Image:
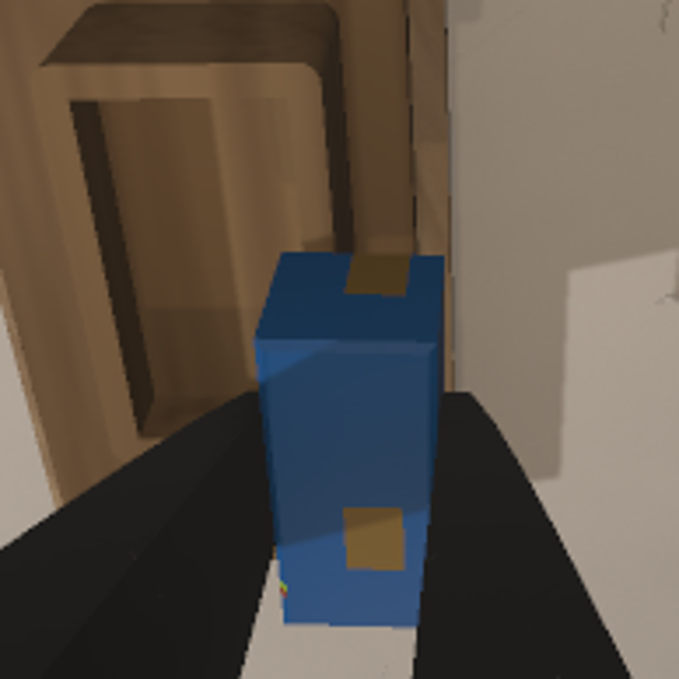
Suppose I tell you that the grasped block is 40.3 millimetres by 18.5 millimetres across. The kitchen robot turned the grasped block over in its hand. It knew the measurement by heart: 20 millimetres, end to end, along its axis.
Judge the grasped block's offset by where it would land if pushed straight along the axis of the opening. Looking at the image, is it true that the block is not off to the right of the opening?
No
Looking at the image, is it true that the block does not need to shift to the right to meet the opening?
Yes
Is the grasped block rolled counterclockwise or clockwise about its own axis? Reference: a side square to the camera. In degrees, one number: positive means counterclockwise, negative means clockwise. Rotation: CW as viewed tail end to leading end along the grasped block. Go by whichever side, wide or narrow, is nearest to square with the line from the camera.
10
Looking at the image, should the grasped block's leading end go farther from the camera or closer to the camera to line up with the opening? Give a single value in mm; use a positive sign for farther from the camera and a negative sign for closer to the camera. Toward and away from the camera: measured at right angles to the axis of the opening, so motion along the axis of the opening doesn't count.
-10
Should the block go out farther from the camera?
No
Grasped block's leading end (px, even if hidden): [370, 395]
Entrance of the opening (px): [206, 284]
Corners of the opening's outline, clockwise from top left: [68, 99], [287, 97], [321, 439], [138, 440]
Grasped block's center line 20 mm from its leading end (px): [353, 499]
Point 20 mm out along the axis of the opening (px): [171, 381]
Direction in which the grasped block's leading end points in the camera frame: [0.03, -0.58, 0.82]
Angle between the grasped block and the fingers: 17°
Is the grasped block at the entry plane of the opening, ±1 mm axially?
Yes
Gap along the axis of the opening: 0 mm
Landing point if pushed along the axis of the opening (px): [370, 394]
